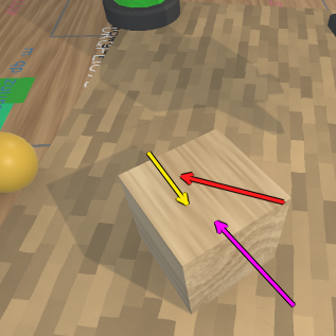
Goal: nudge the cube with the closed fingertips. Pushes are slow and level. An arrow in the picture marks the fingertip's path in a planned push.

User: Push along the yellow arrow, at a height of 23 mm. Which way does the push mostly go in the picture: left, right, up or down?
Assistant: down

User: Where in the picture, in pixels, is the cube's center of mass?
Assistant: (204, 220)

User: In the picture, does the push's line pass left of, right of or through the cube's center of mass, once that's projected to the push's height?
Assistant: Through it

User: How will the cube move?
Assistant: It slides along with almost no turn.
